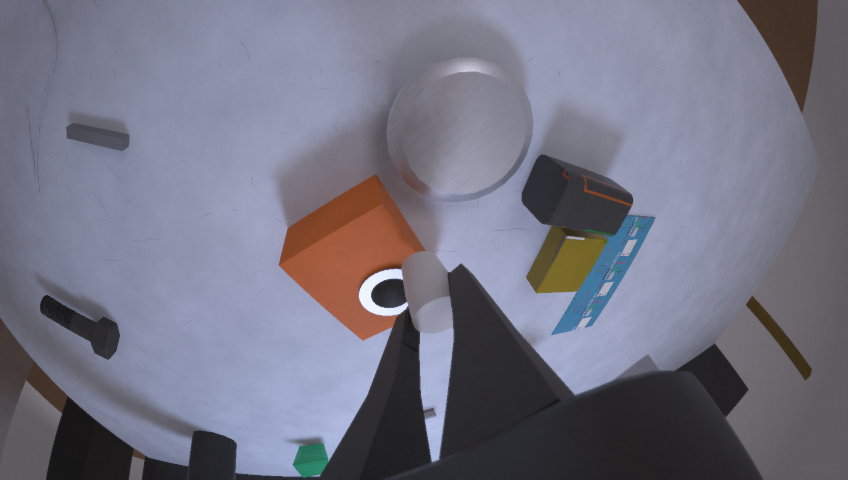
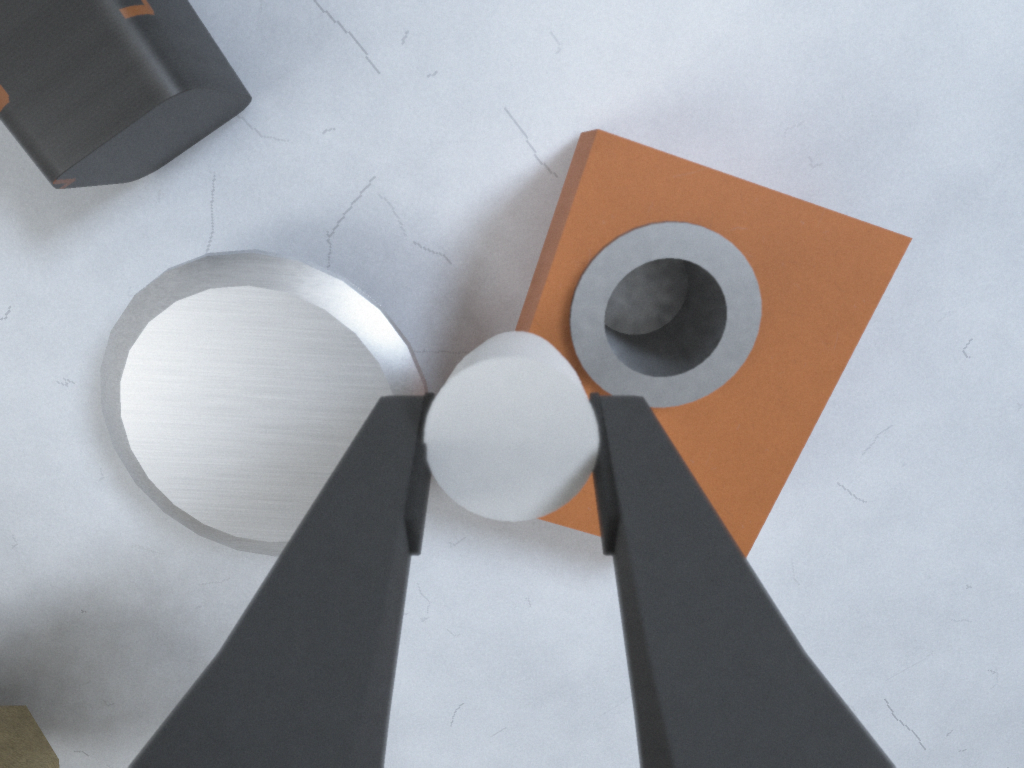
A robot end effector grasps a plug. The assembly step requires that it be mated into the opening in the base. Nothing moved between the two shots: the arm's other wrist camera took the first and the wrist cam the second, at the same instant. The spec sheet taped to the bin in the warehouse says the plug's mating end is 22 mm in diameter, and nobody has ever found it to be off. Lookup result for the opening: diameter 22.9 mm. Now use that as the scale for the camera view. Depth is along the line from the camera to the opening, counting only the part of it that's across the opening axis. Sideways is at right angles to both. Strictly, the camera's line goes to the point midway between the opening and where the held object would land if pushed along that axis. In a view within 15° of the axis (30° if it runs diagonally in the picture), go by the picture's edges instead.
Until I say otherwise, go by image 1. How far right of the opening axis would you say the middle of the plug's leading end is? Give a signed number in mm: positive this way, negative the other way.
17.4
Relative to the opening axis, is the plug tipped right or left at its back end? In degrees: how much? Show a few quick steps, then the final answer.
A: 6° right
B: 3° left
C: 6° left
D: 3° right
Leading end at [420, 266]
30 mm back along its center line: [440, 315]
If it were straight, that would be at [436, 314]
The difference has a component of 4.4 px right
At about 2.49 px/mm, that's 4.4 / 2.49 = 1.8 mm
Its back end leans asin(1.8 / 30) = 3° that way, so its leading end points left
Answer: D
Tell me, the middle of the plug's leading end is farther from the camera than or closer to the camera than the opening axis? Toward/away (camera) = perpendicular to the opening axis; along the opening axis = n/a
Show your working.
Image 1: leading end at [420, 266], opening at [391, 294]
Image 2: leading end at [516, 381], opening at [665, 319]
Let g be the gap along the axis, d the offset away from image 1's camera, and s the offset to the right in image 1
s ≈ 17.4 mm
In image 1 it looks -10.1 mm out along the axis: 0.72 g + 0.69 d - 0.05 s = -10.1
In image 2 it looks -26.6 mm across the axis (right is positive): 0.98 d - 0.21 s = -26.6
Solving: g = 9.6 mm, d = -23.4 mm
Answer: closer
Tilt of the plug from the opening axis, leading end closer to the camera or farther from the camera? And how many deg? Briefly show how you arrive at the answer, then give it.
Leading end at [420, 266]
30 mm back along its center line: [440, 315]
If it were straight, that would be at [436, 314]
The difference has a component of 2.3 px farther from the camera
At about 1.54 px/mm, that's 2.3 / 1.54 = 1.5 mm
Its back end leans asin(1.5 / 30) = 3° that way, so its leading end points closer to the camera
Answer: 3° closer
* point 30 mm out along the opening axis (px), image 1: [401, 338]
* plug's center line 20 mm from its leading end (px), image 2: [513, 417]
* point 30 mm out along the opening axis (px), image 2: [708, 370]
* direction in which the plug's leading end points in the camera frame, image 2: [0.03, -0.27, 0.96]
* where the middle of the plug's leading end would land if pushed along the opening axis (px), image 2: [516, 364]
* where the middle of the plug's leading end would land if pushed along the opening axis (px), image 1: [416, 253]
